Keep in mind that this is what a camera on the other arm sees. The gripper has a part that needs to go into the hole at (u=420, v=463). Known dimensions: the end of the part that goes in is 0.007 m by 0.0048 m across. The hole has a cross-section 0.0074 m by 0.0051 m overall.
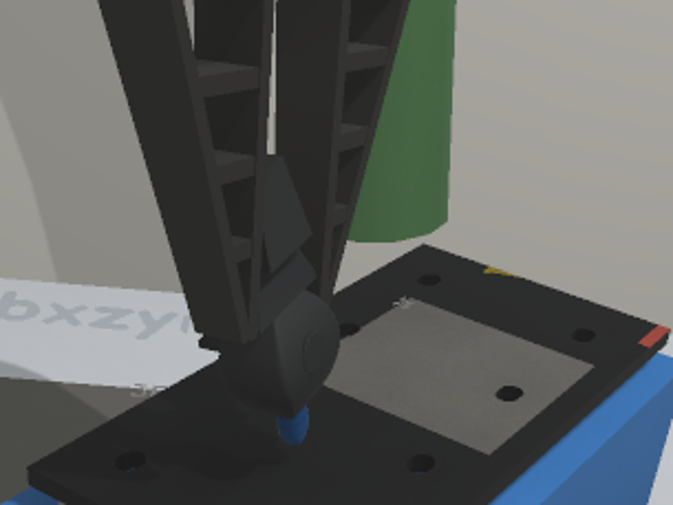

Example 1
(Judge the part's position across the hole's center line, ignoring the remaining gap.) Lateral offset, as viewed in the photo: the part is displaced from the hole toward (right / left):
Left
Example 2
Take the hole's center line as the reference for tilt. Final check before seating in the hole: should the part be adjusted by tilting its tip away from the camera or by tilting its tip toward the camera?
It should be adjusted by tilting its tip 6° toward the camera.
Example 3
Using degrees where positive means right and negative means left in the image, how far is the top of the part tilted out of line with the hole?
-11°
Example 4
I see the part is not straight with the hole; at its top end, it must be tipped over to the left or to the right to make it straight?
It must be tipped to the right.
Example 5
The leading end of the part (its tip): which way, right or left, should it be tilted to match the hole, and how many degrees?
Left, 11°
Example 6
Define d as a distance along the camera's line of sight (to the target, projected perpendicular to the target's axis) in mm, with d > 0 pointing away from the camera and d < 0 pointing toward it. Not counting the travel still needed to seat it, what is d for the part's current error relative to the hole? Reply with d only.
-4.5
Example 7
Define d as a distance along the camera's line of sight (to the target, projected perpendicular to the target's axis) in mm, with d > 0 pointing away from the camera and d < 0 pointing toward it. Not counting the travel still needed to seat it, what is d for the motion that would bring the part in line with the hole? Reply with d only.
4.5
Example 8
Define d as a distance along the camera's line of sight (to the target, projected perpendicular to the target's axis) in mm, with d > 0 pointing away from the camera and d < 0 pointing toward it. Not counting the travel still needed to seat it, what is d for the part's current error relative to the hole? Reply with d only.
-4.5
